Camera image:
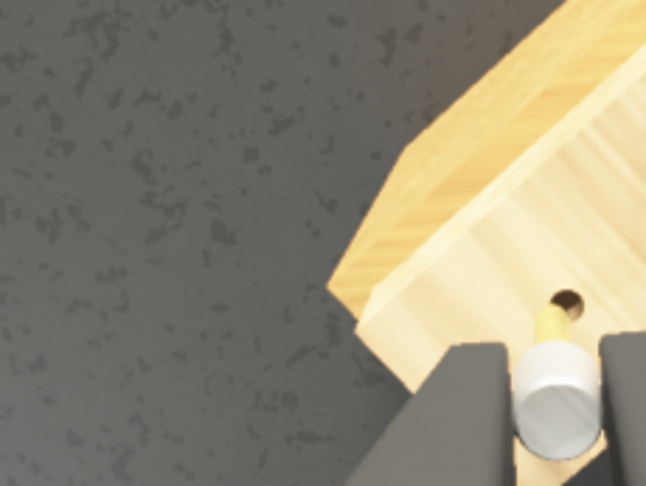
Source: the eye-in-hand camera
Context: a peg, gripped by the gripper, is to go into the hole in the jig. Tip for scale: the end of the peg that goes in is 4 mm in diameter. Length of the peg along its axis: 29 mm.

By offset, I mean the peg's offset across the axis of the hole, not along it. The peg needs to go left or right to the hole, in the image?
Right
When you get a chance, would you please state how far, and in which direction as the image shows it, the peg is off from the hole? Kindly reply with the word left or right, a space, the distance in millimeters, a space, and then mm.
left 1.8 mm
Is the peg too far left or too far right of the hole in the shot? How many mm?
Left, 1.8 mm
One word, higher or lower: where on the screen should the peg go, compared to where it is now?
higher
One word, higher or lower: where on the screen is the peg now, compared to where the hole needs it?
lower
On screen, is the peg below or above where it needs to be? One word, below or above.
below
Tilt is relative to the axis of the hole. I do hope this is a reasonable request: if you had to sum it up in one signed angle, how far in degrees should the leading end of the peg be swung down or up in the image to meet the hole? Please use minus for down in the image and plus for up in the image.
-5.1°
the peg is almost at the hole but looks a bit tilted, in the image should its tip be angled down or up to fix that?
its tip should be angled down.
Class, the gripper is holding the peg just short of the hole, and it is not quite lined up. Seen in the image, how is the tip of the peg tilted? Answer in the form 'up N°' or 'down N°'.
up 5.1°
